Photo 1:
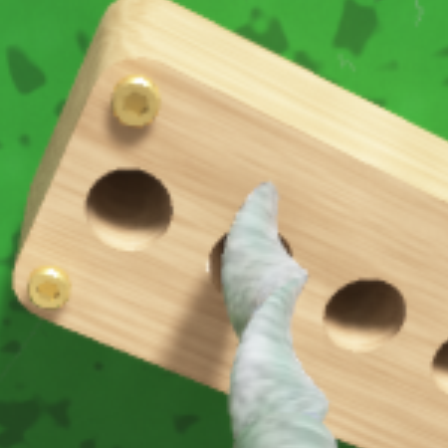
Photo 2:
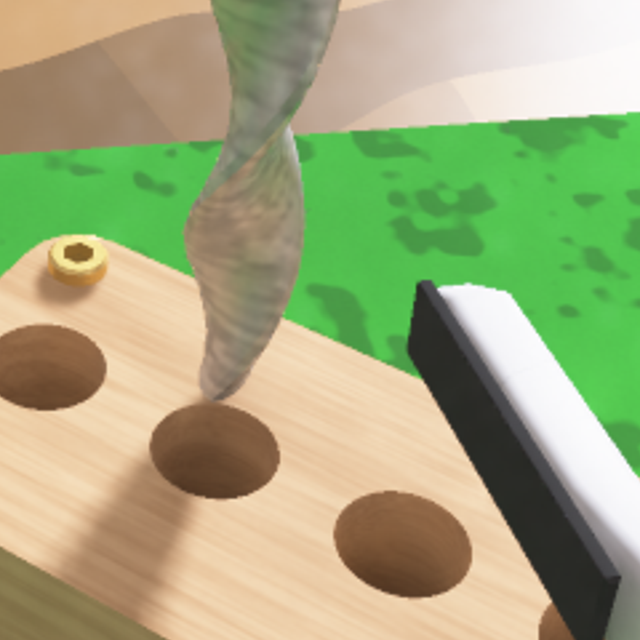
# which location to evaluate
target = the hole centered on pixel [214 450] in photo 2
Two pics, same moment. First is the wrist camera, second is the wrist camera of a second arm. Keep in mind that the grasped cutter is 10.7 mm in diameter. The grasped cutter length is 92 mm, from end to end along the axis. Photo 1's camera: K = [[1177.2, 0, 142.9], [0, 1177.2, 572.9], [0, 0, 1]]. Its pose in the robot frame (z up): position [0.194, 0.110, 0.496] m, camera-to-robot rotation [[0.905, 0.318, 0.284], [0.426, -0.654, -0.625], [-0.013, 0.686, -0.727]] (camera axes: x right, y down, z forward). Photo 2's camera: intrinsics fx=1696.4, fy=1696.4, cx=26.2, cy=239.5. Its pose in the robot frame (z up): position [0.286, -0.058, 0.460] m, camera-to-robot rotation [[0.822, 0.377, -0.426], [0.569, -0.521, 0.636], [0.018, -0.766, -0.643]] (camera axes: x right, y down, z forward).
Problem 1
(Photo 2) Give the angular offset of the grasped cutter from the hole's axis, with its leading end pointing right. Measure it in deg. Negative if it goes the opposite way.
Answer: 0
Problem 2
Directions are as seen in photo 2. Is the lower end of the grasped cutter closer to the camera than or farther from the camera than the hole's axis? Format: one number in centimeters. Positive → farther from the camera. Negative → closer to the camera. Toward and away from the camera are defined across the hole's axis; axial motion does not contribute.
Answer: 0.85
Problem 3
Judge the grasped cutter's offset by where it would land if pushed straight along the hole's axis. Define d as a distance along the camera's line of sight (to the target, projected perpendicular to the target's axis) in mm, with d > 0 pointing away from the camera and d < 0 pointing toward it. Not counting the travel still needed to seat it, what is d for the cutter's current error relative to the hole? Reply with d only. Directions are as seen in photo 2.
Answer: 8.5
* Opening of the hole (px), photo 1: (250, 264)
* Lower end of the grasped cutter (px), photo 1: (257, 218)
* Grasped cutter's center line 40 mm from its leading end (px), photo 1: (276, 389)
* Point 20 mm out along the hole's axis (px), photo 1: (258, 341)
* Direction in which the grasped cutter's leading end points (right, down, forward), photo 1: [0.02, -0.69, 0.73]
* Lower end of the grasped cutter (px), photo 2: (227, 363)
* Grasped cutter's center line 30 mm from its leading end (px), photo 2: (259, 104)
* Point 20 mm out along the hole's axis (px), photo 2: (235, 287)
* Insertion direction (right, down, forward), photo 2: [-0.02, 0.77, 0.64]
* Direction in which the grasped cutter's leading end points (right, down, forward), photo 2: [-0.01, 0.77, 0.64]
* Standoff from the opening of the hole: 0.31 cm
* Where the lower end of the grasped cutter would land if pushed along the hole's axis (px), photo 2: (224, 386)
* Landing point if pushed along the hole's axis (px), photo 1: (256, 208)
